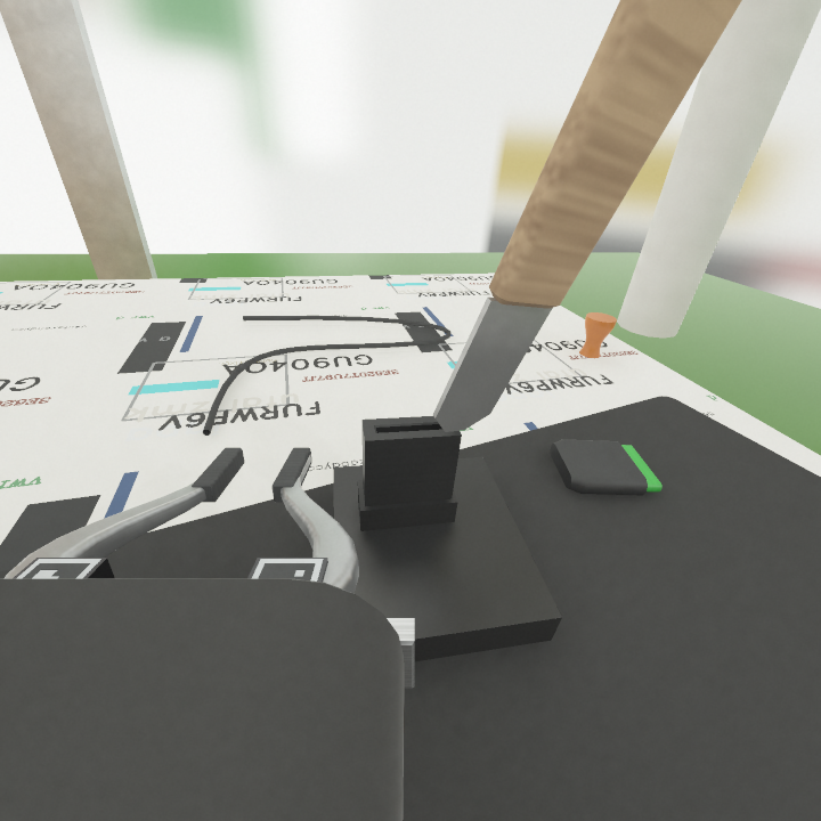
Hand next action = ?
Tilt the grasped component's upper end 15 degrees to the left and 6 degrees away from the viewer, pivoting on its tip. Roll it 16 degrees clockwise, as seen from its upper end. Shift the grasped component 15.5 mm to the left. Then guide it straight in.

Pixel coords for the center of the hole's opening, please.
x=411, y=427

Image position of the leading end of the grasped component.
x=454, y=430

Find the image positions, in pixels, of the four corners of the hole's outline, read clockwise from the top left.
x=375, y=426, x=443, y=422, x=445, y=428, x=376, y=432

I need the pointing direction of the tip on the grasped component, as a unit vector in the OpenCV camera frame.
[-0.30, 0.72, 0.62]

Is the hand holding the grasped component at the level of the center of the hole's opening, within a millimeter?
yes

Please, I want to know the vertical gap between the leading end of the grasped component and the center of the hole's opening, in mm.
1.0 mm

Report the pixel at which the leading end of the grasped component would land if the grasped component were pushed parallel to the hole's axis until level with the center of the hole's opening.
x=453, y=432

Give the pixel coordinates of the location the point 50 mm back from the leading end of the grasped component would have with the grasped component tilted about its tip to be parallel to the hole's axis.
x=474, y=290

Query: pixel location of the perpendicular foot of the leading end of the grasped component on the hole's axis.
x=411, y=425

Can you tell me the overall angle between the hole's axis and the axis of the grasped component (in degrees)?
16 degrees
